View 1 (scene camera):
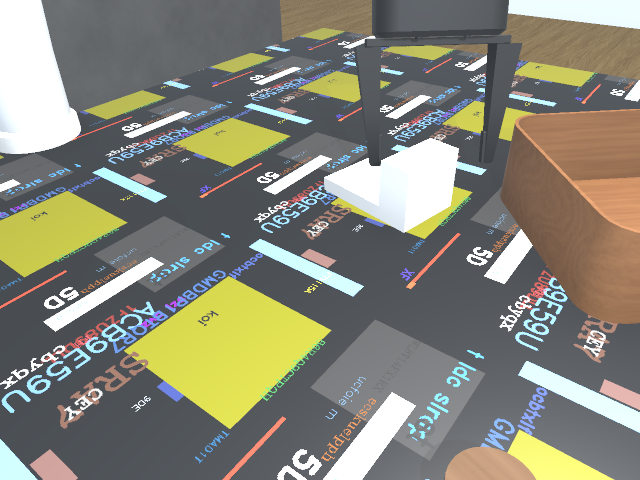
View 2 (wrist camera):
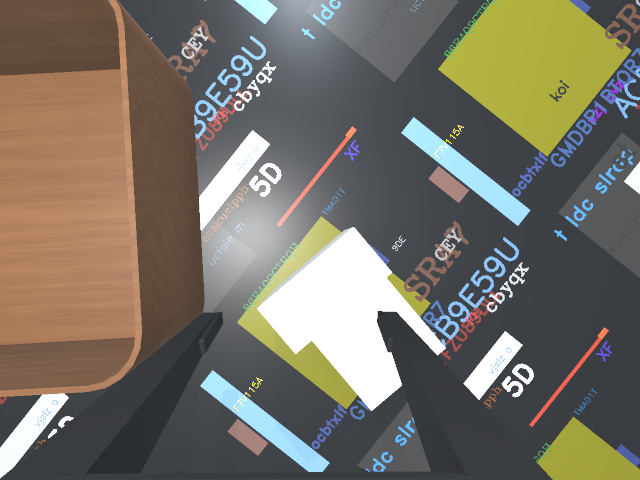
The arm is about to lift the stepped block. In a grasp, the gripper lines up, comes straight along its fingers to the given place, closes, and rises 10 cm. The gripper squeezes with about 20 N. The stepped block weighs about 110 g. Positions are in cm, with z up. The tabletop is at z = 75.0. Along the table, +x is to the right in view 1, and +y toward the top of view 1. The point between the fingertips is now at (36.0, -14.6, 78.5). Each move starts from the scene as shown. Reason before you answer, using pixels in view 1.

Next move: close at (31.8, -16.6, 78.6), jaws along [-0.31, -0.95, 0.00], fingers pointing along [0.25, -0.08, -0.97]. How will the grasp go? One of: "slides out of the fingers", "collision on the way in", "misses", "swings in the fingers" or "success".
Open fingertips: (367, 201) and (390, 153)
Their height above the table: 3.6 cm
Way in: clear.
The fingers overlap it by 0.7 cm from their tips.
They meet a corner or a slope.
That's too steep for friction to hold.
Answer: slides out of the fingers

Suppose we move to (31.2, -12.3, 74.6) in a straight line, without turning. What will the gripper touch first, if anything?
Path of the gripper's tip: (430, 163) to (366, 192)
Height above the table: 3.5 cm to -0.4 cm
After 3.8 cm, a finger hits the stepped block at (344, 181).
Answer: The stepped block

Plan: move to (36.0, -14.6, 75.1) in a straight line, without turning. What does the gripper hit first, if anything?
Path of the gripper's tip: (430, 163) to (426, 199)
Height above the table: 3.5 cm to 0.1 cm
After 2.3 cm, a finger hits the stepped block at (378, 189).
Answer: The stepped block
